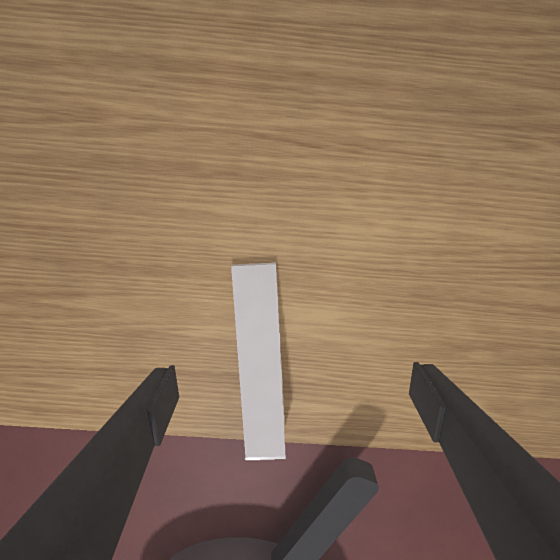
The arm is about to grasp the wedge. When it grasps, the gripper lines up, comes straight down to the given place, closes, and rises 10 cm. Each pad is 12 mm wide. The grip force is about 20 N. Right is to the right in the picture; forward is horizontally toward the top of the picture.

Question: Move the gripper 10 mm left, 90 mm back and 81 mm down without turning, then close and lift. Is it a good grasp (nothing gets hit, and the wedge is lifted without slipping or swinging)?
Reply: Yes.

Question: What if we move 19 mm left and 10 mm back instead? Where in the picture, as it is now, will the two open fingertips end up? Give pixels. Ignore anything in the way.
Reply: (120, 408) and (344, 405)

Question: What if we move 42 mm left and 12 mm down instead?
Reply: (57, 357) and (266, 354)

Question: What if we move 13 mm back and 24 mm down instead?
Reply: (199, 367) and (382, 365)

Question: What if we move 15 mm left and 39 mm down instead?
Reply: (166, 318) and (337, 315)

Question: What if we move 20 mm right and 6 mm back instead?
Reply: (245, 397) and (473, 394)
